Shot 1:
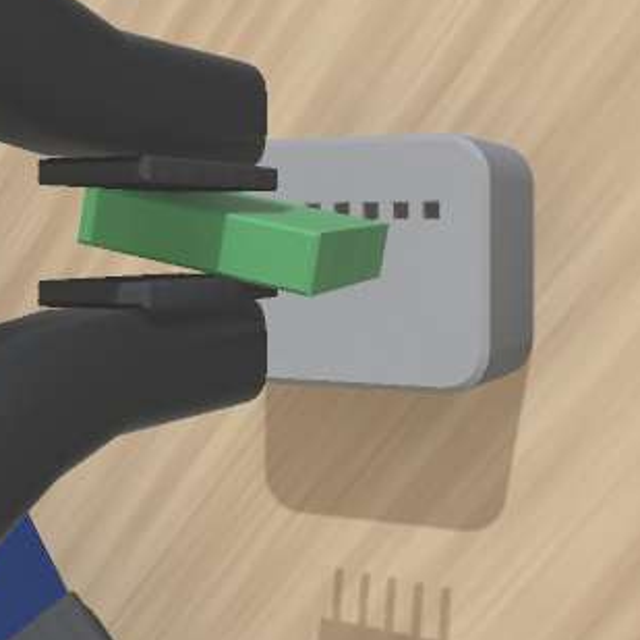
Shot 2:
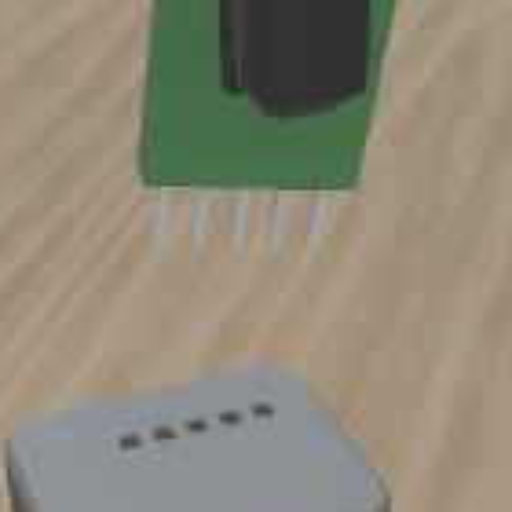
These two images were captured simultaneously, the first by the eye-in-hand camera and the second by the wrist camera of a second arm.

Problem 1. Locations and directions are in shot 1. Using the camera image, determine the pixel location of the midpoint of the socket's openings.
[369, 211]
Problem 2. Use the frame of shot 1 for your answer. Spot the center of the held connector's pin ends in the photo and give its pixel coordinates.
[309, 225]
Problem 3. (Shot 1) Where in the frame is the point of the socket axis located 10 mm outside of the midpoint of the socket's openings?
[328, 210]
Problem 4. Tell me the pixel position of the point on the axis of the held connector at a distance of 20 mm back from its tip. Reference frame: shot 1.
[216, 235]
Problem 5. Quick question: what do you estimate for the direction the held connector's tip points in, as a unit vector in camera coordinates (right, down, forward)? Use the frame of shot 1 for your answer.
[0.29, -0.04, 0.95]
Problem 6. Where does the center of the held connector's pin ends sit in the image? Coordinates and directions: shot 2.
[235, 243]
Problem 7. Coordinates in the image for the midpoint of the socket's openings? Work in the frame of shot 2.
[197, 425]
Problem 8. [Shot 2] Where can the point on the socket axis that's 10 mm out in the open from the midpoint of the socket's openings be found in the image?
[195, 341]
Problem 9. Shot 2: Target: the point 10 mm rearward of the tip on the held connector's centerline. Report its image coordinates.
[251, 140]
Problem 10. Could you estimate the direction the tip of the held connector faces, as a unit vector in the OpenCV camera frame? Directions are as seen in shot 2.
[-0.07, 0.79, 0.61]
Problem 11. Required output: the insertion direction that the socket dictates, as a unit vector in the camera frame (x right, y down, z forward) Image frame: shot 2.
[0.06, 0.79, 0.60]
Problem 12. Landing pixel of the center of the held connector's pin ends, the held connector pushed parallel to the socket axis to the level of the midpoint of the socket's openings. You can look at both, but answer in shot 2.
[234, 427]
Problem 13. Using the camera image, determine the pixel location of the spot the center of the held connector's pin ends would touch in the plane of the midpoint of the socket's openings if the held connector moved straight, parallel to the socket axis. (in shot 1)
[398, 226]
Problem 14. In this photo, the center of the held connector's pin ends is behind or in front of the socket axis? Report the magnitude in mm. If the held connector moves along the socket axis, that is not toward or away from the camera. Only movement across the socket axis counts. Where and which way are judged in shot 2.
In front, 0.3 mm
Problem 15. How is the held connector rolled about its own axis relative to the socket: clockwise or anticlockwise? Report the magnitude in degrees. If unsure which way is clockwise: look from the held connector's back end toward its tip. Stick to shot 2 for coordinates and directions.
Clockwise, 12°
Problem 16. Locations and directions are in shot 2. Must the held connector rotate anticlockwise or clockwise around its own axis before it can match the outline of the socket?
Anticlockwise
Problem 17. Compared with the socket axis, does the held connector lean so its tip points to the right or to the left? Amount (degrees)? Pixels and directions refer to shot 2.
Left, 8°
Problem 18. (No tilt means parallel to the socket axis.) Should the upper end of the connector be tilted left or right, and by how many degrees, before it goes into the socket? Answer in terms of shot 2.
Left, 8 degrees
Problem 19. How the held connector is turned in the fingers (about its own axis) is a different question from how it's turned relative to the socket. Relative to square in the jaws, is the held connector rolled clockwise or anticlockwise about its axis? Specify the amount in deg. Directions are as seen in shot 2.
Clockwise, 12°
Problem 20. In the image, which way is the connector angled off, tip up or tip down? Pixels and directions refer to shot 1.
Tip up
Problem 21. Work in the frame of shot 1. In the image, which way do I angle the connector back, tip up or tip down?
Tip down
